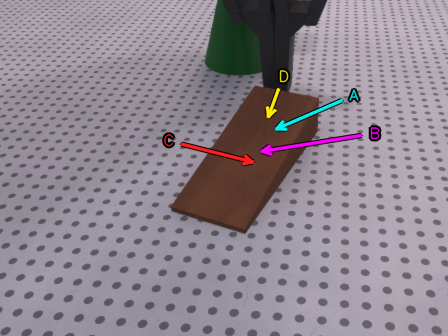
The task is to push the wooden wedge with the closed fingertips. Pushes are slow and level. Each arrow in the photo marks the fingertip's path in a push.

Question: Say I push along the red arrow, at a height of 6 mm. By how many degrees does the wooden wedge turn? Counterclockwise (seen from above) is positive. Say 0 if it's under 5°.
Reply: 30
